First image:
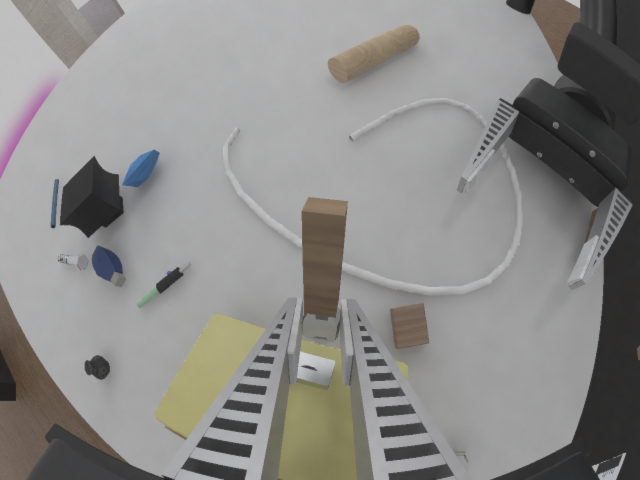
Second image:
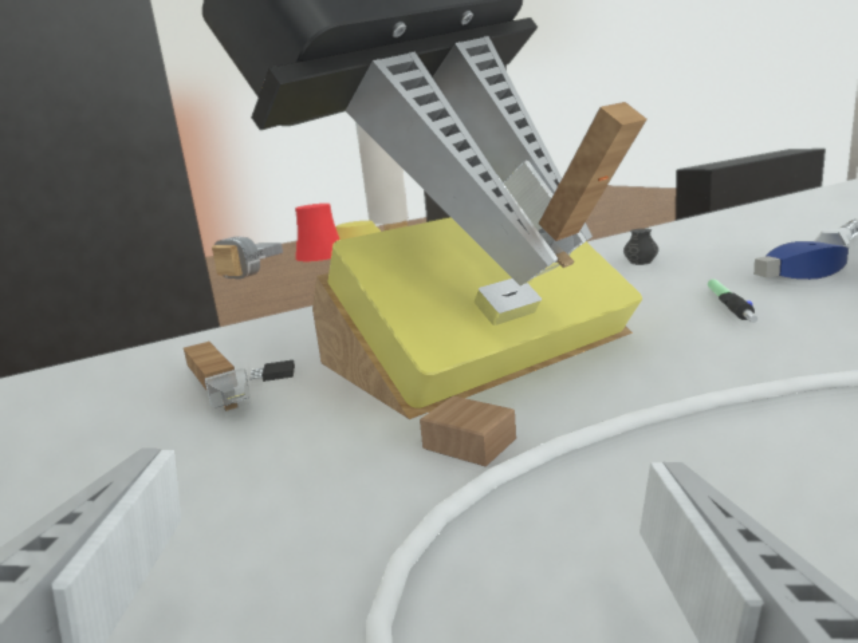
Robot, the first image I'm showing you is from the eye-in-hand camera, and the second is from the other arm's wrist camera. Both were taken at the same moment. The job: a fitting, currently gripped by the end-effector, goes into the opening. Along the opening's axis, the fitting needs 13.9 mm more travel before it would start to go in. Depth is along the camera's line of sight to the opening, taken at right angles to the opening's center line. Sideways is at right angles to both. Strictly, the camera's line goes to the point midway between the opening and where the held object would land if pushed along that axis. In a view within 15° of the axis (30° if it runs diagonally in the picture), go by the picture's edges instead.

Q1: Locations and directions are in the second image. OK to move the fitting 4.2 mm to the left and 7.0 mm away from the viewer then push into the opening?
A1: No. Tilt the fitting's tail end 4° to the left, pivoting on its leading end. Turn it 6° clockwise, as seen from its tail end. Then make that move, and slide it straight in.

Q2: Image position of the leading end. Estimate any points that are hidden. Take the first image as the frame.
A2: [320, 343]

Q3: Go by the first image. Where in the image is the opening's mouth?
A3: [309, 367]

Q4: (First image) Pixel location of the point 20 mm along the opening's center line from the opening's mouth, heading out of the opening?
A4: [308, 349]

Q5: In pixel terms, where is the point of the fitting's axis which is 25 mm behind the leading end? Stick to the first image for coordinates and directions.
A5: [321, 309]

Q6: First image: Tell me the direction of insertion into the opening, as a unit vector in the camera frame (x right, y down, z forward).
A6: [-0.03, 0.77, 0.64]

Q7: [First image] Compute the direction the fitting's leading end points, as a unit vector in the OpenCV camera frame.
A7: [-0.03, 0.81, 0.58]

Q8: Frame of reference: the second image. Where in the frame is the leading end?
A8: [527, 282]

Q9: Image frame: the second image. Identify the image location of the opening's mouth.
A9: [510, 294]

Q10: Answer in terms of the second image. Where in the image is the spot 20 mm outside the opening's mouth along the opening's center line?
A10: [527, 255]

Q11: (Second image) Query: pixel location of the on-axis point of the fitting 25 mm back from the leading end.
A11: [556, 232]

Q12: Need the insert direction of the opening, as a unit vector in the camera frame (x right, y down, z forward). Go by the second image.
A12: [-0.21, 0.68, 0.70]

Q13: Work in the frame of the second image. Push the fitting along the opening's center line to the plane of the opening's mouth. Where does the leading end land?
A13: [515, 308]

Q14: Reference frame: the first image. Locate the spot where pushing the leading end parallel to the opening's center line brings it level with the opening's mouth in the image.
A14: [320, 356]

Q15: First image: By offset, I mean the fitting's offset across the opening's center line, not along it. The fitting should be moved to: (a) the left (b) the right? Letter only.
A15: a
